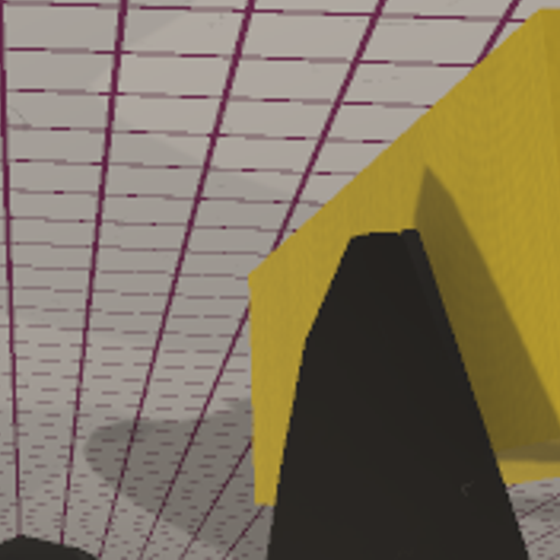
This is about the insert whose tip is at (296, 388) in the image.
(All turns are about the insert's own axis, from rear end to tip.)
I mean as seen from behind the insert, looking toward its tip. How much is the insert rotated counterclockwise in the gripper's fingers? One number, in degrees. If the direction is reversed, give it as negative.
-4

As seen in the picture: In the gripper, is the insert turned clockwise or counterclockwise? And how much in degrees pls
clockwise, 4°

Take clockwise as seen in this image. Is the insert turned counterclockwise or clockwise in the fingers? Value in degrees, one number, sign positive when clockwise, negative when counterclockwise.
4
